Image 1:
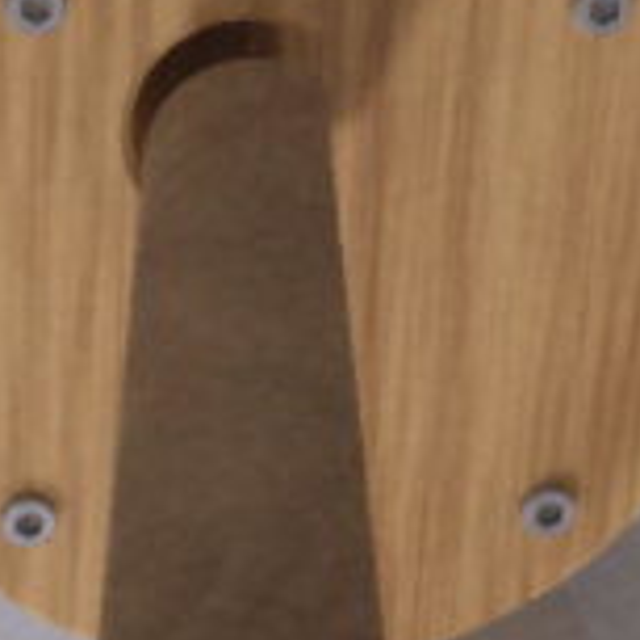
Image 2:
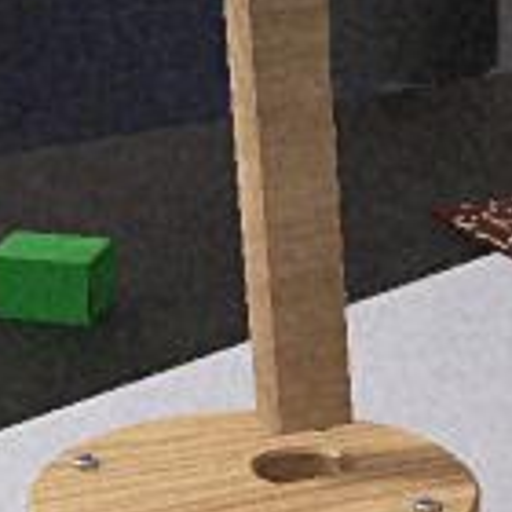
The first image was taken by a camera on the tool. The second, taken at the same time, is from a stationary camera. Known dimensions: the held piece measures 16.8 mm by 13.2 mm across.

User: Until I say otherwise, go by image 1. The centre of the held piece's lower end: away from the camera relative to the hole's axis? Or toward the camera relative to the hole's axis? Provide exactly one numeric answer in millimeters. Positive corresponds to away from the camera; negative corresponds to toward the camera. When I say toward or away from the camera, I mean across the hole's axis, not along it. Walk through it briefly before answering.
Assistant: Image 1: tip at (255, 164), hole at (241, 128)
Image 2: tip at (305, 423), hole at (304, 465)
Let g be the gap along the axis, d the offset away from image 1's camera, and s the offset to the right in image 1
s ≈ 0.1 mm
In image 1 it looks 2.8 mm out along the axis: 0.39 g + 0.92 d = 2.8
In image 2 it looks 7.3 mm out along the axis: 0.93 g - 0.26 d - 0.26 s = 7.3
Solving: g = 7.8 mm, d = -0.3 mm
Answer: -0.3
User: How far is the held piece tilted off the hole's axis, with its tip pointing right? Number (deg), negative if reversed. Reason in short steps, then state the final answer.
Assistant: Tip at (255, 164)
50 mm back along its center line: (263, 516)
If it were straight, that would be at (374, 514)
The difference has a component of 105.9 px left
At about 18.29 px/mm, that's 105.9 / 18.29 = 5.8 mm
Its tail end leans asin(5.8 / 50) = 7° that way, so its tip points right
Answer: 7
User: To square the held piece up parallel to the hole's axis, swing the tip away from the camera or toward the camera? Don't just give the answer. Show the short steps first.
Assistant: If it were straight, the held piece would be seen about 24° from end-on
It's seen about 22° from end-on
Its tail end leans 24 - 22 = 2° toward the camera, so its tip points away from the camera
Answer: toward
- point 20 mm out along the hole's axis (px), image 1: (277, 233)
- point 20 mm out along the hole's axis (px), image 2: (302, 358)
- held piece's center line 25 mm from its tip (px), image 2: (295, 283)
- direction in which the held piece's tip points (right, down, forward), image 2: [0.03, 0.94, 0.33]
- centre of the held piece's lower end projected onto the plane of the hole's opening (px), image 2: (305, 465)
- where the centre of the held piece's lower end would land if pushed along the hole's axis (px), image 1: (242, 125)
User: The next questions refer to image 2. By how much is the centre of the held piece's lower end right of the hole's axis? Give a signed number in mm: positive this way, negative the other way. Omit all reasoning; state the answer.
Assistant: 0.2
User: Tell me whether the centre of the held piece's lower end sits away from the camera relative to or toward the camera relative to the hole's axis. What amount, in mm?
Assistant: away, 0.1 mm
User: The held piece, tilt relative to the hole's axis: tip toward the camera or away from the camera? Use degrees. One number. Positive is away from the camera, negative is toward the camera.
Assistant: -6
